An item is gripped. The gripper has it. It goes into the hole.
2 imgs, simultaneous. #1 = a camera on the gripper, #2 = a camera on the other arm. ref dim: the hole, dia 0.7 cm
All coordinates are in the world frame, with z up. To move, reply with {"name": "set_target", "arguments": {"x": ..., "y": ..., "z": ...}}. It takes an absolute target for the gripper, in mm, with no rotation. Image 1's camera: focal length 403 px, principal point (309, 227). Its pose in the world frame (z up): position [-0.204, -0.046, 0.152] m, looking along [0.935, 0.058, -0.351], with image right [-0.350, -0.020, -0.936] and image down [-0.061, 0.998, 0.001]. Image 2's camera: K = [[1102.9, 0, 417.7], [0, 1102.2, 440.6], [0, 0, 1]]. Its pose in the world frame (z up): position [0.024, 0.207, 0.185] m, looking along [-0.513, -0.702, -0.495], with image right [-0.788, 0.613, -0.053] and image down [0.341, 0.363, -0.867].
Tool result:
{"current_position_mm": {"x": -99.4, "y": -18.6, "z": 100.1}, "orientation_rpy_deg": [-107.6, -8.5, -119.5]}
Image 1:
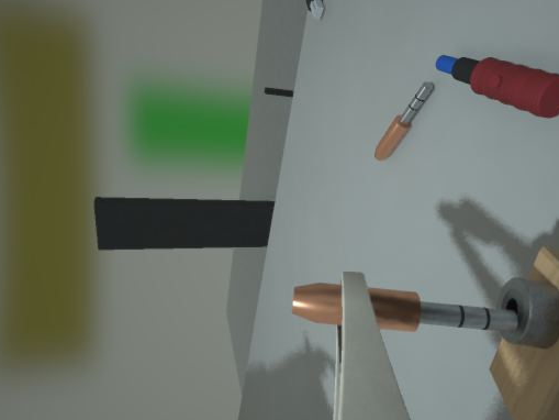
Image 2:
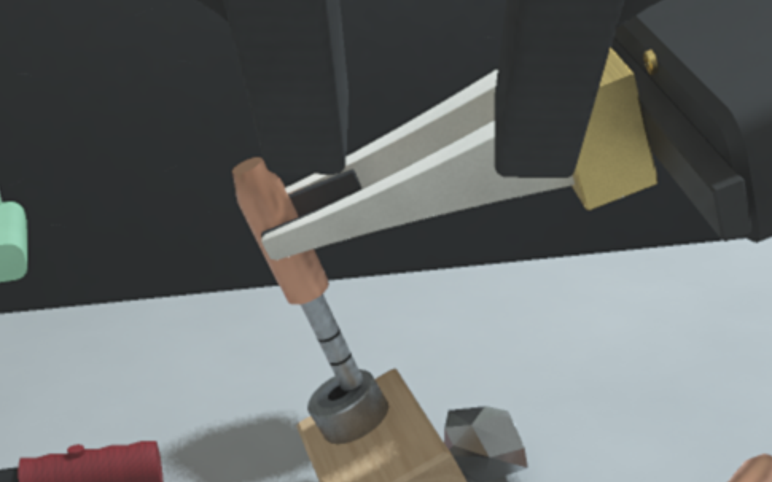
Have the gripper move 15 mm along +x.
{"name": "set_target", "arguments": {"x": -84.4, "y": -18.6, "z": 100.1}}
